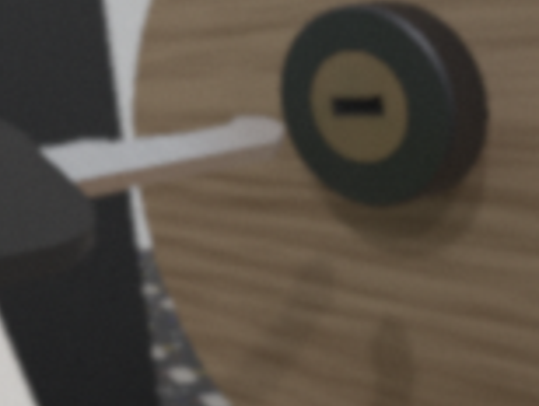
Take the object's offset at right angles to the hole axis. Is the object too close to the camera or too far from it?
Too close
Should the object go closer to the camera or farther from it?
Farther
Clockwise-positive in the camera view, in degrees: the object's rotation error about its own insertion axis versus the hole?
24°
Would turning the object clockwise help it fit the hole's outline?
No.
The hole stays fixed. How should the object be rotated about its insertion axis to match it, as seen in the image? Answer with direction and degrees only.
counterclockwise 24 degrees
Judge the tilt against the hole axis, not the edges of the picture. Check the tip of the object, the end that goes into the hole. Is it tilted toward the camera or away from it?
Toward the camera
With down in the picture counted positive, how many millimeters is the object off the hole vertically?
1 mm
